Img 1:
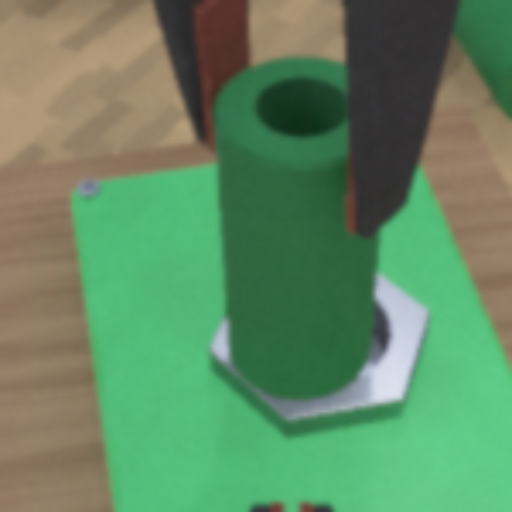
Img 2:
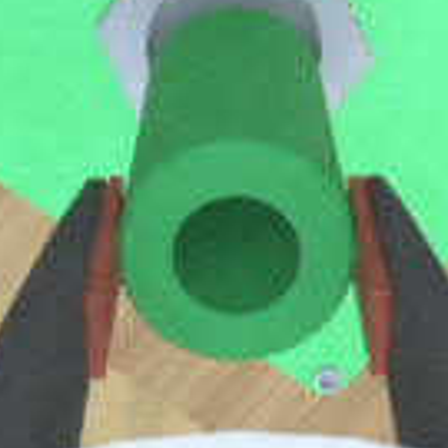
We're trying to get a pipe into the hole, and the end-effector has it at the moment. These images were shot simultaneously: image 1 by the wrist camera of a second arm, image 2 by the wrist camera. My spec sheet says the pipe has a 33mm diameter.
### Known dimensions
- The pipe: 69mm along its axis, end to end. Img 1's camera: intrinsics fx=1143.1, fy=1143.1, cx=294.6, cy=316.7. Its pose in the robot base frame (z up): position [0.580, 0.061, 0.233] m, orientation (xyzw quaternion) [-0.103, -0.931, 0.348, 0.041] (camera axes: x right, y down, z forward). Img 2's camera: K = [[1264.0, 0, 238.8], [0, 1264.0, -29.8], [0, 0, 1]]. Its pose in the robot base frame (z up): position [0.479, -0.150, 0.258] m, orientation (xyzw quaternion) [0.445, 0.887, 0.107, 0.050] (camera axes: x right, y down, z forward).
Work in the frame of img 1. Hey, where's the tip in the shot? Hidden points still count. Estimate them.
(299, 343)
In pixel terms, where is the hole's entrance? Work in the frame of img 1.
(321, 329)
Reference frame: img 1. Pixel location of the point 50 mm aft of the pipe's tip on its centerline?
(301, 181)
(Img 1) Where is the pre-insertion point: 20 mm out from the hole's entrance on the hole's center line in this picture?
(323, 271)
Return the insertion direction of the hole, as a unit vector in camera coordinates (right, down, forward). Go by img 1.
[0.00, 0.66, 0.75]
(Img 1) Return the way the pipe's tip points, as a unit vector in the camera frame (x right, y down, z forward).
[0.00, 0.66, 0.75]
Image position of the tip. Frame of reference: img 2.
(234, 91)
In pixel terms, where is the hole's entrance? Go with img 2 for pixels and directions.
(234, 47)
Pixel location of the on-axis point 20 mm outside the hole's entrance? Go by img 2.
(234, 81)
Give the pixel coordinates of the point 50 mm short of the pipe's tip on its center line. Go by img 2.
(235, 199)
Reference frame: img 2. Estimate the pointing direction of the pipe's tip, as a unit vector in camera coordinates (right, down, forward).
[-0.01, -0.23, 0.97]
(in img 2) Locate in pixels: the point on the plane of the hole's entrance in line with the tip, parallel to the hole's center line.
(234, 87)
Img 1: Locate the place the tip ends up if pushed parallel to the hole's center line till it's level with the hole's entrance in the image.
(299, 349)
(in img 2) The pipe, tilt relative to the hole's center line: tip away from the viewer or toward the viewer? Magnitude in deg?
0°
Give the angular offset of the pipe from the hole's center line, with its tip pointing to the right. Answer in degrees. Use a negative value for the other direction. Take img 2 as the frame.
0
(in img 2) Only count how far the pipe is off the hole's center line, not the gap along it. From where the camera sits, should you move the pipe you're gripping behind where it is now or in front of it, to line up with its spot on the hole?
In front
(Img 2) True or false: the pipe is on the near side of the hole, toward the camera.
False
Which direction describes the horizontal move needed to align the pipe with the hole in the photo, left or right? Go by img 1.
Right
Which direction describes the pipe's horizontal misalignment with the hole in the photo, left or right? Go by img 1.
Left
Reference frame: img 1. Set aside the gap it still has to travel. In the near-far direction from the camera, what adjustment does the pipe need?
Move it farther from the camera.
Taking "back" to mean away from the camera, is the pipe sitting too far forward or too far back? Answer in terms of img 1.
too far forward
